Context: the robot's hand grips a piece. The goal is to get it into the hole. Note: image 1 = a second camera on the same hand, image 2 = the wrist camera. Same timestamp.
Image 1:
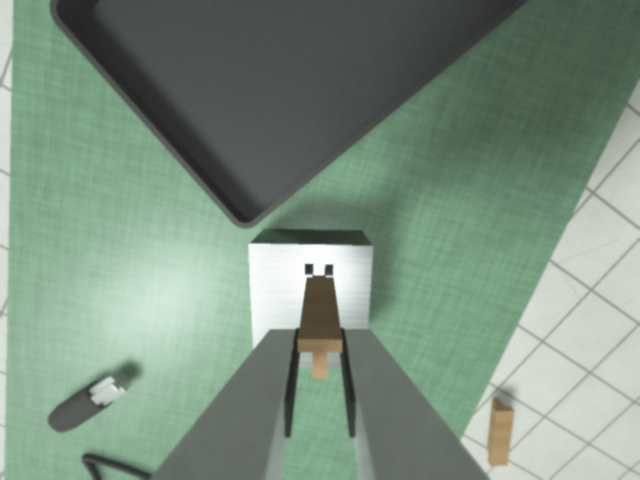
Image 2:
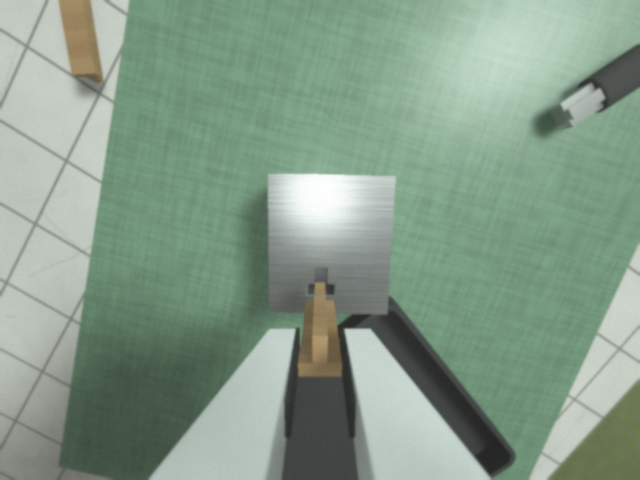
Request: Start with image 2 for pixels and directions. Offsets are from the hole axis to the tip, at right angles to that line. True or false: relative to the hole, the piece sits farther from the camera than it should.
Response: True
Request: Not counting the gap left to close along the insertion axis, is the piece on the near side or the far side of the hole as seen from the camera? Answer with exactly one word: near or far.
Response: far
